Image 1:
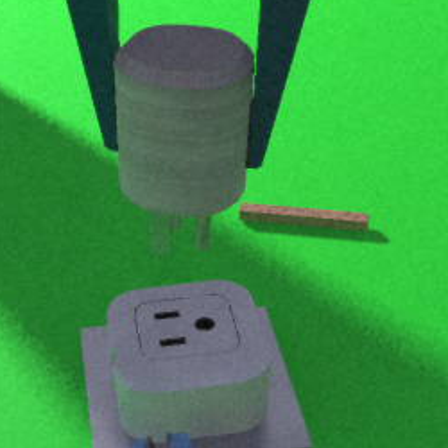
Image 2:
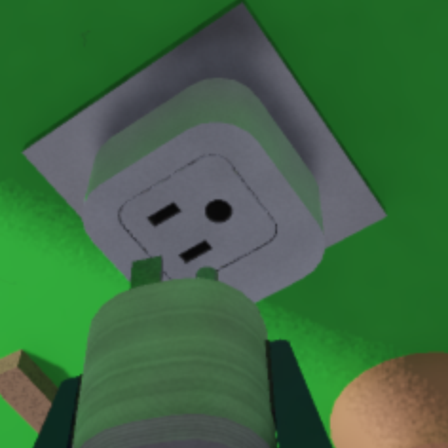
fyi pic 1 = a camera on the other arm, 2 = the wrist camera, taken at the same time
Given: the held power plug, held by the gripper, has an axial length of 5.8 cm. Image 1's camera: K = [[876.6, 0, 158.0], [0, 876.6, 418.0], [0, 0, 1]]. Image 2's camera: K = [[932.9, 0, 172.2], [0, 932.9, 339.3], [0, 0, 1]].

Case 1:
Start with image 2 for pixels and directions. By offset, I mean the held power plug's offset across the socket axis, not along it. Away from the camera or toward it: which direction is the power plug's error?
Toward the camera.
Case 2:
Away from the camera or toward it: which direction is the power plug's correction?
Away from the camera.
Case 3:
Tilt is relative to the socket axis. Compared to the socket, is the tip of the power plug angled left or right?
Left.
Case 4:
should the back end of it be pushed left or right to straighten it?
left
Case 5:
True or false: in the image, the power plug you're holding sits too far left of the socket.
True
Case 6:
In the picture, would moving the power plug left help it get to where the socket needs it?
No
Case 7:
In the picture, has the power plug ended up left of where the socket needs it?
Yes
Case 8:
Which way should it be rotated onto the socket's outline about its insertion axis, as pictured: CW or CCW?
CCW
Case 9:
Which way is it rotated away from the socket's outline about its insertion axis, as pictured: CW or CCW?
CW
